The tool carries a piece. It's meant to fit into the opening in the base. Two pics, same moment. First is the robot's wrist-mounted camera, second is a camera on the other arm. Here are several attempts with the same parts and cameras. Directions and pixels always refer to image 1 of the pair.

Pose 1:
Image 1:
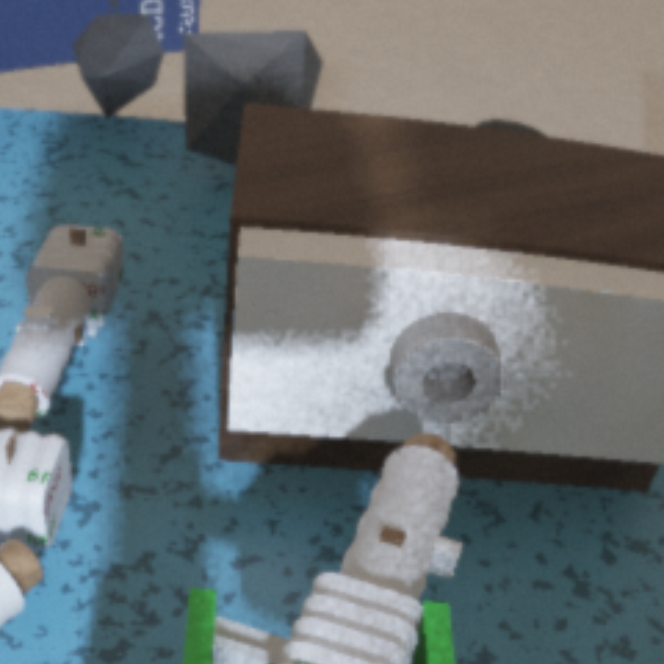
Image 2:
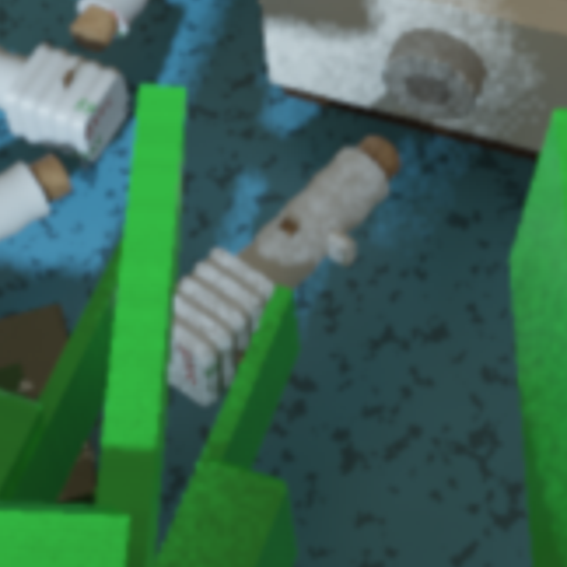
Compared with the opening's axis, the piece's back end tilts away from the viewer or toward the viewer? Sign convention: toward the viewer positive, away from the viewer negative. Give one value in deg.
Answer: 10

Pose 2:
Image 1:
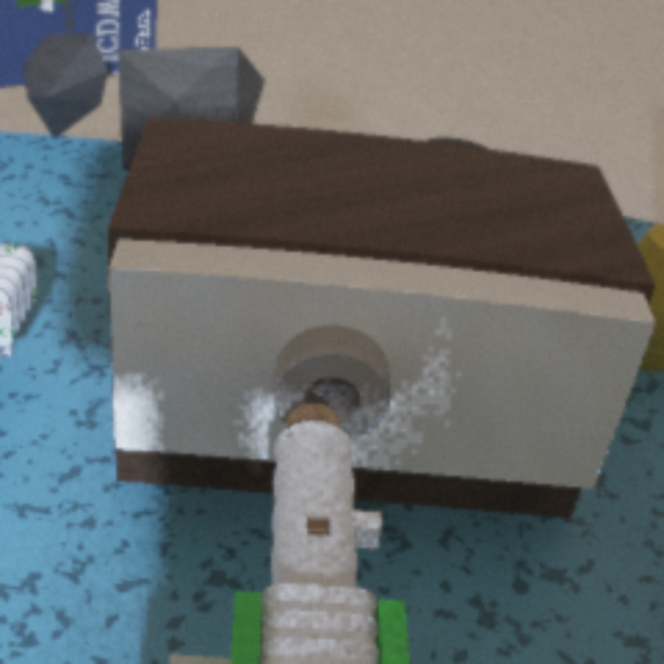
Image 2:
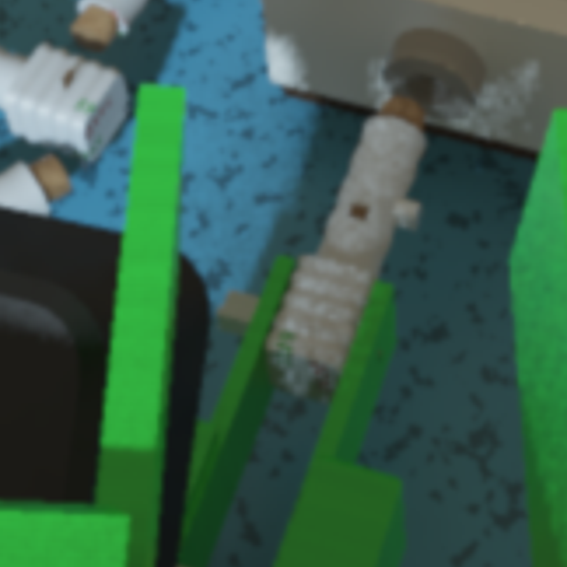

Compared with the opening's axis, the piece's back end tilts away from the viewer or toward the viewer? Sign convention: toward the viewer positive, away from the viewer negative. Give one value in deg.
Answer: -2

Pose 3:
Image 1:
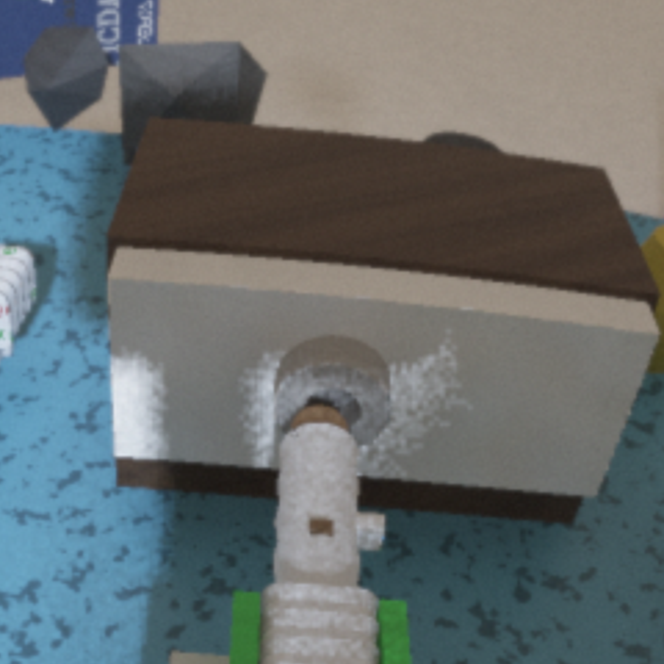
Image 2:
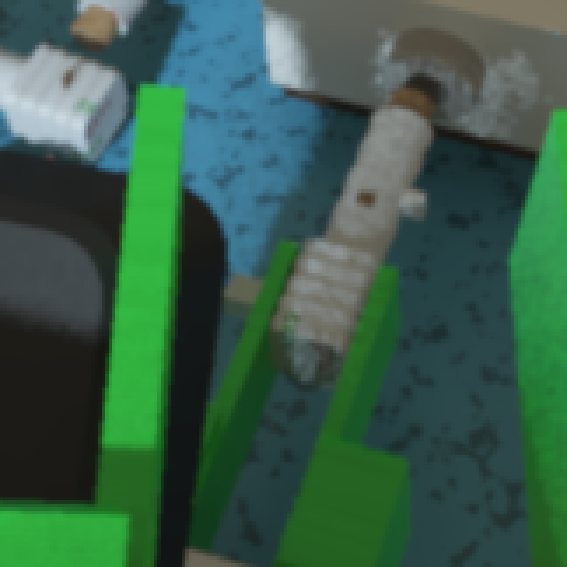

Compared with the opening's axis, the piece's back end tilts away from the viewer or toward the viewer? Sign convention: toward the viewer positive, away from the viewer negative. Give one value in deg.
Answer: 0

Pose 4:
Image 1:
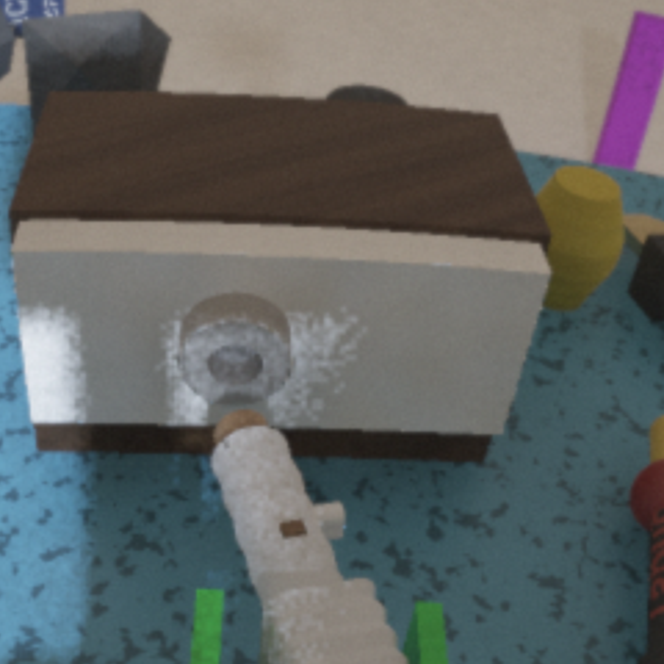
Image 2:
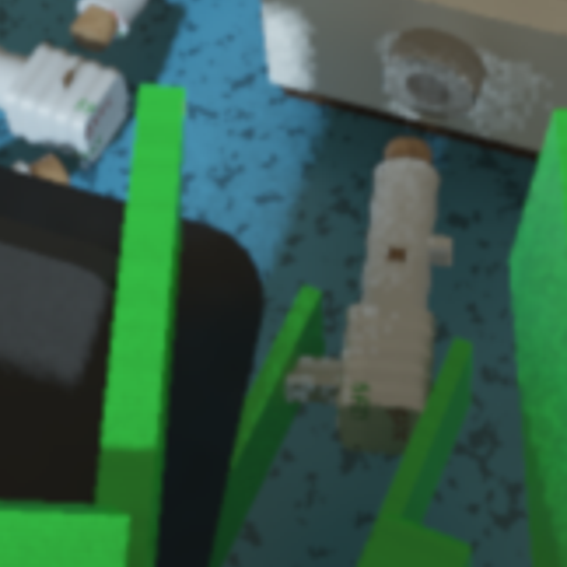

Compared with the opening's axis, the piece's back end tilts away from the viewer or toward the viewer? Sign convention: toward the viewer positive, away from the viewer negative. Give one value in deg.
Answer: 2

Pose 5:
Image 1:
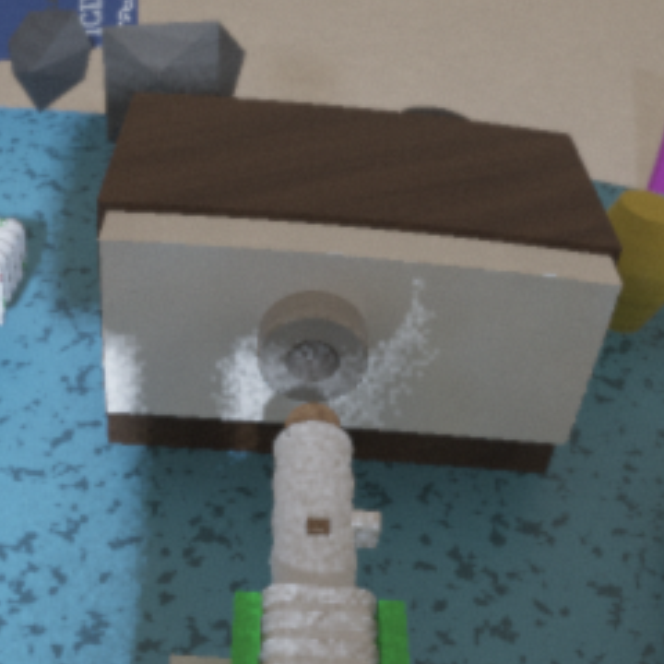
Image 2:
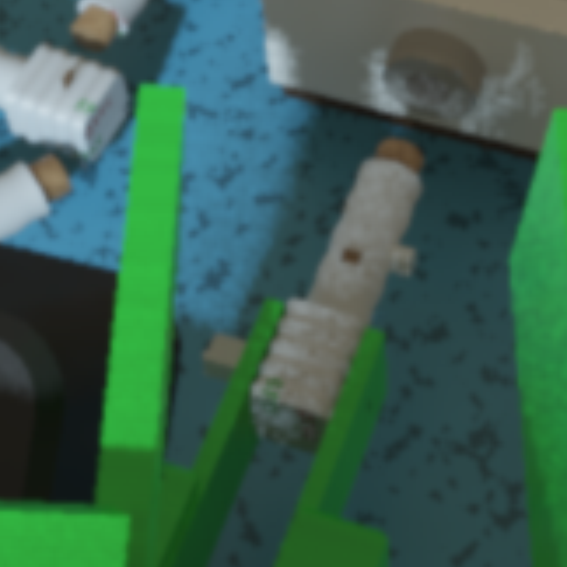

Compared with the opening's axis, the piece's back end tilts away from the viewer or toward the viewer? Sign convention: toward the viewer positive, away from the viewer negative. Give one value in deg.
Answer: 0
